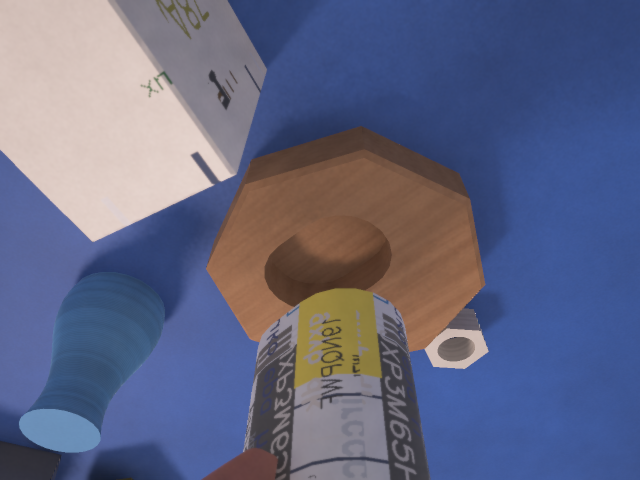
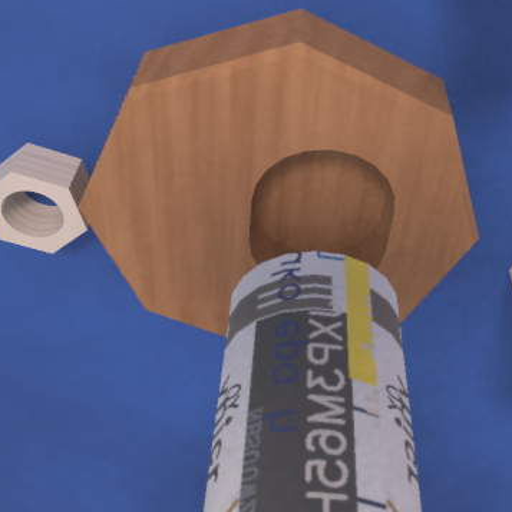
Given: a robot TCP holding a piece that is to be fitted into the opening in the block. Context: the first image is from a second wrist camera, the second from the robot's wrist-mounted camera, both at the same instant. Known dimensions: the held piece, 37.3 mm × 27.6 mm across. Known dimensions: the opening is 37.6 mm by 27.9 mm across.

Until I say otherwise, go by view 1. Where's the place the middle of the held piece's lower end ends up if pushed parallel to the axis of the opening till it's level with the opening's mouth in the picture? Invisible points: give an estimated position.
[329, 268]
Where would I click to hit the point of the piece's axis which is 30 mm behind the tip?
[330, 457]
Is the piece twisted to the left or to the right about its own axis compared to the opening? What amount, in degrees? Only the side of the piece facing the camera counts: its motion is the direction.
Left, 5.4°
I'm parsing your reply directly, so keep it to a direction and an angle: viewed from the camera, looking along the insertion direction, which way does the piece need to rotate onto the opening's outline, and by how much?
clockwise 5.4°
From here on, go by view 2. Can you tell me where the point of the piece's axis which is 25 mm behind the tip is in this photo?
[313, 462]
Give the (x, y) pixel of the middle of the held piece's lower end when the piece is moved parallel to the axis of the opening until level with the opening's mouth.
[315, 226]
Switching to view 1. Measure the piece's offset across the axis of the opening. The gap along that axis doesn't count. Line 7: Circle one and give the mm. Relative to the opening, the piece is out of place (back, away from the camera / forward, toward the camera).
Back, away from the camera, 0.9 mm
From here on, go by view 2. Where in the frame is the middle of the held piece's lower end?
[314, 326]
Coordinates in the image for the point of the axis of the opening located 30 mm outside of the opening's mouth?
[320, 347]
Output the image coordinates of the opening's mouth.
[320, 226]
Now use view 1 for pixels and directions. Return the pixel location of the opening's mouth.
[327, 266]
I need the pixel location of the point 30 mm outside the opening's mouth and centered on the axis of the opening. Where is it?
[327, 350]
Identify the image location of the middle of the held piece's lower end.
[330, 338]
